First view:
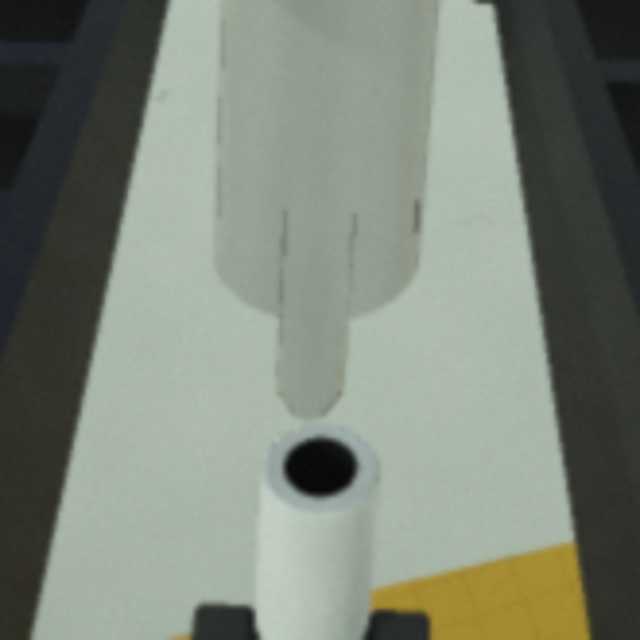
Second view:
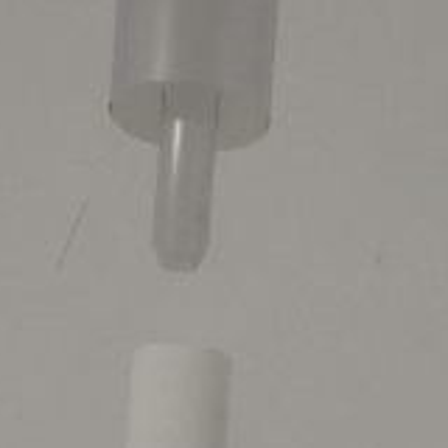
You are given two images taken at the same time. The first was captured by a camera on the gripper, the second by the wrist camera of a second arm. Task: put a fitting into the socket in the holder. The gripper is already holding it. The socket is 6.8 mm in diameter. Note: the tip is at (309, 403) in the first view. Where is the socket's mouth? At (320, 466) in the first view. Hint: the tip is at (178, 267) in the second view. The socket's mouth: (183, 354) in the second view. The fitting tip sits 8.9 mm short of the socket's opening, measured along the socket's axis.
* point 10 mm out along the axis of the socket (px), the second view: (190, 263)

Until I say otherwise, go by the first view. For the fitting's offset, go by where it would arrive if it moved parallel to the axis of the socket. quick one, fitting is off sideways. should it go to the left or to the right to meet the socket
to the right
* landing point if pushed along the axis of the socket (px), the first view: (305, 483)
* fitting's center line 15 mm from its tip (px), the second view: (188, 129)
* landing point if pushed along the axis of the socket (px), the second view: (172, 349)
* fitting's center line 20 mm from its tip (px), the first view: (319, 210)

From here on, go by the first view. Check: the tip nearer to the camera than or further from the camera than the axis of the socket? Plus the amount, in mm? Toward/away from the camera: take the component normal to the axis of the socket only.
1.9 mm nearer

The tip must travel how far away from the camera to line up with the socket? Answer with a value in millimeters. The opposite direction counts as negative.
1.9

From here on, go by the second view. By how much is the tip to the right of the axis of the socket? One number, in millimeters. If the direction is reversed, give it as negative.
-1.3

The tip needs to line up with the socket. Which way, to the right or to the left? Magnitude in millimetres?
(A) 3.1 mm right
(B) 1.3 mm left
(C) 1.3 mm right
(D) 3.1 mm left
C
